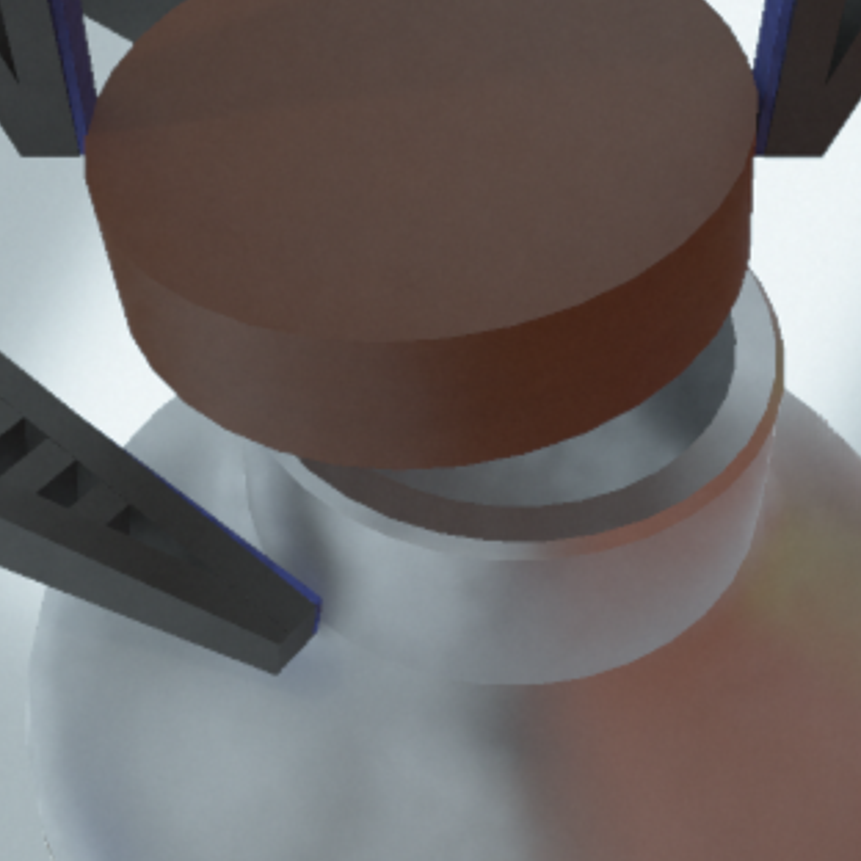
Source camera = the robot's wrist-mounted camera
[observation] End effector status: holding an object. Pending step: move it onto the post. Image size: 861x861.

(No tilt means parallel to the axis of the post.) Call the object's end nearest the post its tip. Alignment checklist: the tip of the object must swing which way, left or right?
left
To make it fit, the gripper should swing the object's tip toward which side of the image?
Left
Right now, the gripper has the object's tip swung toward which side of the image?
Right
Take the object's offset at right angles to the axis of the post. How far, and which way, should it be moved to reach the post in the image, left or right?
6 mm right
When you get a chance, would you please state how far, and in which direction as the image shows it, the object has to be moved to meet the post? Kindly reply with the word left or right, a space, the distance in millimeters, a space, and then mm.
right 6 mm
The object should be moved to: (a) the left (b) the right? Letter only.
b
